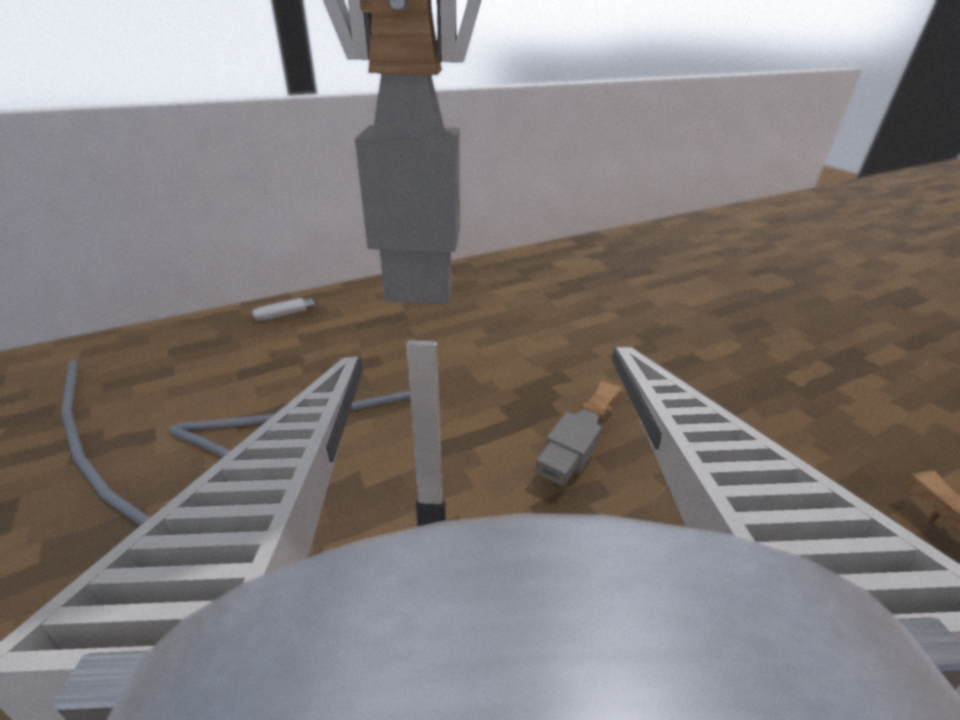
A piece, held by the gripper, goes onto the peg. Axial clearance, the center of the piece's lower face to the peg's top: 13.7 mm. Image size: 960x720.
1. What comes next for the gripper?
It's lined up and straight, so guide it straight on.
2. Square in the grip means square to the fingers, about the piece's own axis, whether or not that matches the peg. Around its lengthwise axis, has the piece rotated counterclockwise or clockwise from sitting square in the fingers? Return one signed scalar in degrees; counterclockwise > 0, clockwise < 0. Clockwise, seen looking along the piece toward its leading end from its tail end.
0.0
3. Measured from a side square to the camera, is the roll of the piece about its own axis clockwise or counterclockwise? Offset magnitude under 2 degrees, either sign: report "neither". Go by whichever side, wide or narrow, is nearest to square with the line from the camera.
Clockwise
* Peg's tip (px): (421, 341)
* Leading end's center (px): (418, 294)
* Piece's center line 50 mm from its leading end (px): (405, 49)
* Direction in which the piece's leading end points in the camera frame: [-0.02, 0.81, 0.58]
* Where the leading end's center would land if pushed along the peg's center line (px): (421, 341)
